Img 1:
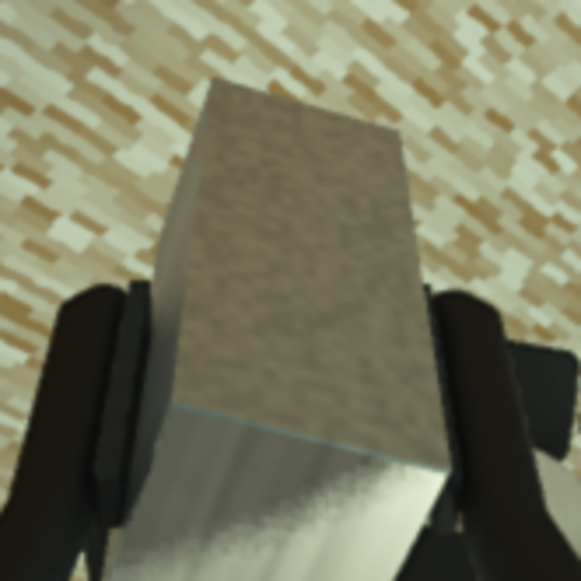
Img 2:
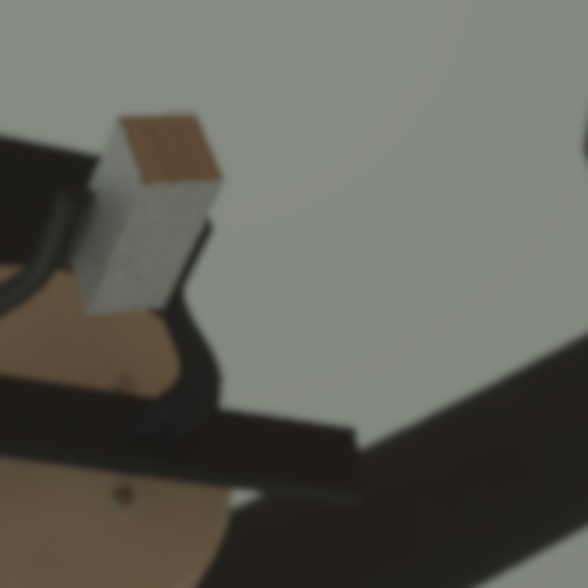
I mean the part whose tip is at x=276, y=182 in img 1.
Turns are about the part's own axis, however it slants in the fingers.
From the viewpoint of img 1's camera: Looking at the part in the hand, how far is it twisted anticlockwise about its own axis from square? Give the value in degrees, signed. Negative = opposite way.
-17

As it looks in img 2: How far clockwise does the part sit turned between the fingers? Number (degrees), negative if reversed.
-17

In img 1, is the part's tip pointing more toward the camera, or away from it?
away
